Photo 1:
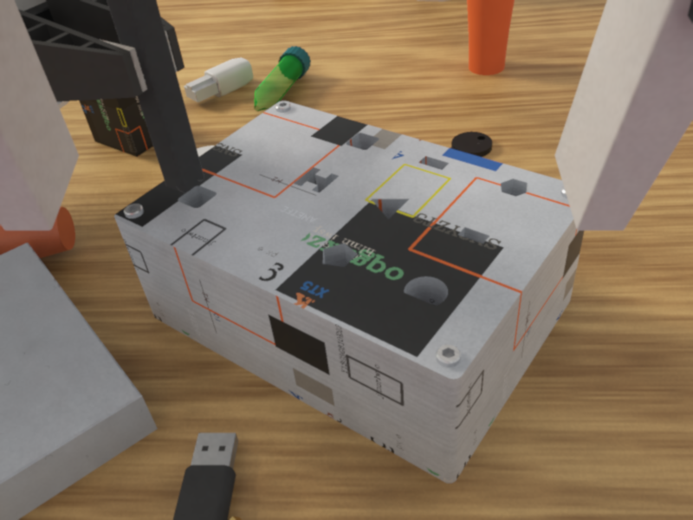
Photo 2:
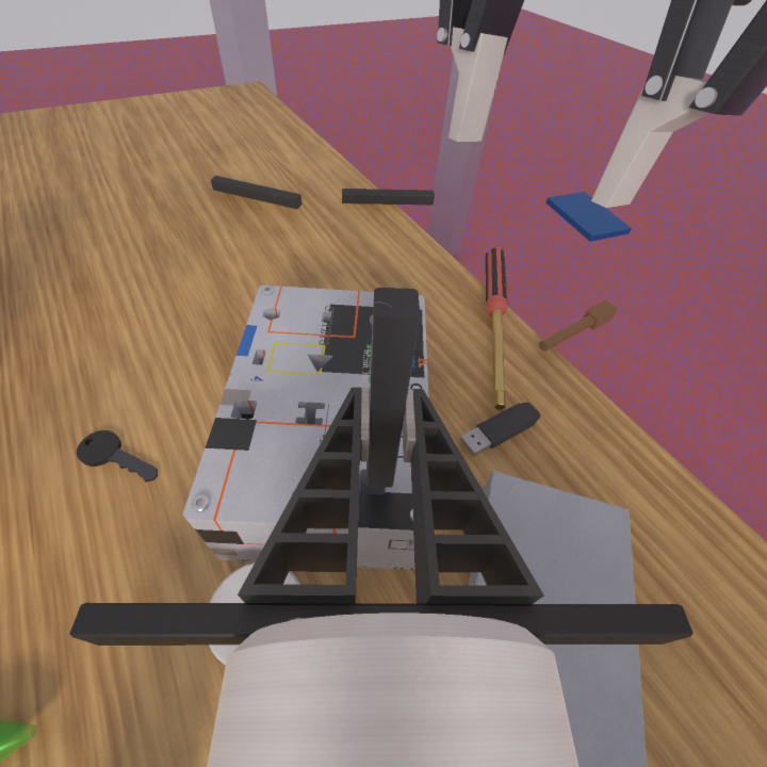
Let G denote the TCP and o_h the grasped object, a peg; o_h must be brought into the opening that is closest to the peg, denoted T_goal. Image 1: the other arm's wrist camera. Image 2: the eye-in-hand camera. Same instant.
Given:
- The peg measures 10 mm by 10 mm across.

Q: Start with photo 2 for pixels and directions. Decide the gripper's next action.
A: Twist the peg 2° clockwise, as seen from its top. Shift the peg 2.5 mm left and 0.7 mm away from the camera. Then guide it straight in.
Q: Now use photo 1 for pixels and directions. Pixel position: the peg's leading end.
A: (185, 181)
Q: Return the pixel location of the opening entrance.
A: (197, 196)
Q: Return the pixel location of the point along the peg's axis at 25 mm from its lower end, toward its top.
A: (165, 114)
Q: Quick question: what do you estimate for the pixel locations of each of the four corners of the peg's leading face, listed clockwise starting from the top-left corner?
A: (164, 185), (184, 170), (206, 177), (185, 193)
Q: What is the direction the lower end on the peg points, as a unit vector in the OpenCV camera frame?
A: [0.09, 0.74, 0.66]
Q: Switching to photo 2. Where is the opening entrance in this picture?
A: (372, 481)
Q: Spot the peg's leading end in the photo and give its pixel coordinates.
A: (379, 474)
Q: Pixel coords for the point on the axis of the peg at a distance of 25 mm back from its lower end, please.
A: (383, 439)
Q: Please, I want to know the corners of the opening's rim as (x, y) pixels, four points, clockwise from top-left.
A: (360, 468), (386, 470), (385, 495), (358, 493)
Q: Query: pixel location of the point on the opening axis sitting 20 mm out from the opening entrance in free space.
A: (374, 455)
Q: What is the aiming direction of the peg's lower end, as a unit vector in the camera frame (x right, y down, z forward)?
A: [-0.05, 0.62, 0.78]
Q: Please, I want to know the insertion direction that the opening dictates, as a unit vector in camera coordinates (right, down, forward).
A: [-0.05, 0.62, 0.78]
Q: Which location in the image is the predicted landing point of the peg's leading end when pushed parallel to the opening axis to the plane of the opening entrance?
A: (378, 483)
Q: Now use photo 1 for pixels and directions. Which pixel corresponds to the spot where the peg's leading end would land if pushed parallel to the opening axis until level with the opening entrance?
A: (190, 199)
